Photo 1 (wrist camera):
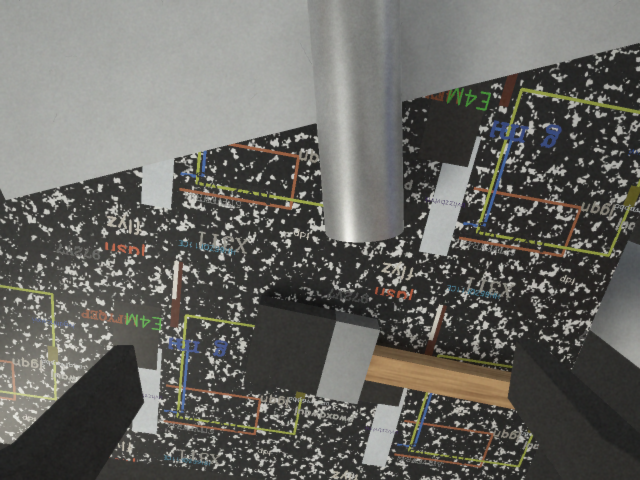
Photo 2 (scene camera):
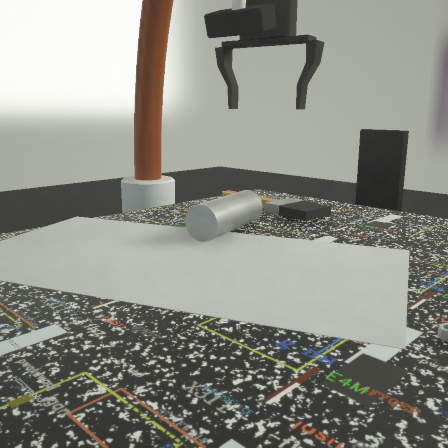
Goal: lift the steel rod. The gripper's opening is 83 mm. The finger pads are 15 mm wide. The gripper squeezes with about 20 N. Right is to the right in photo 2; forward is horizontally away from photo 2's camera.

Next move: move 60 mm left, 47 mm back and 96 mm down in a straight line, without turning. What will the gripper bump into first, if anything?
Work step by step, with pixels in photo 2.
Path of the gripper's tip: (265, 109) to (212, 198)
Height above the table: 136 mm to 40 mm
Nothing is in the way.
Answer: Nothing
